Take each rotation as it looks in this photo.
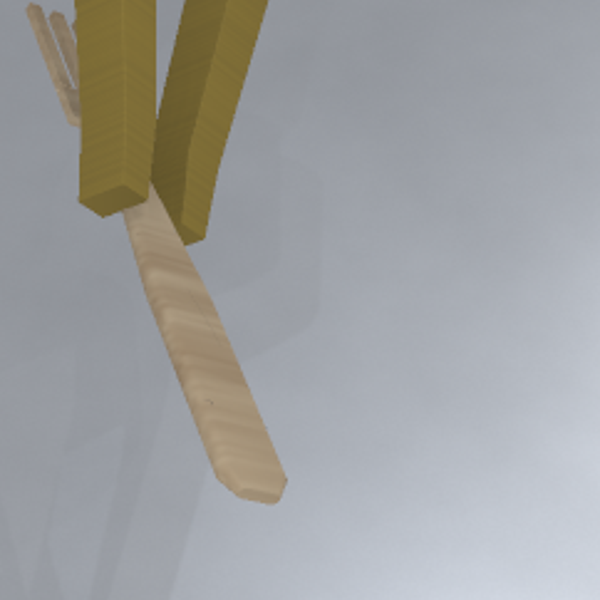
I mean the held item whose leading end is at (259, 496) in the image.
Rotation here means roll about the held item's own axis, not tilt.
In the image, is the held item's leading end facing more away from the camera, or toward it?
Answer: toward

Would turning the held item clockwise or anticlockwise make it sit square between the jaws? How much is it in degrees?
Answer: clockwise, 16 deg

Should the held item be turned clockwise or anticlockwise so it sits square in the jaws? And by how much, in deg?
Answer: clockwise, 16 deg
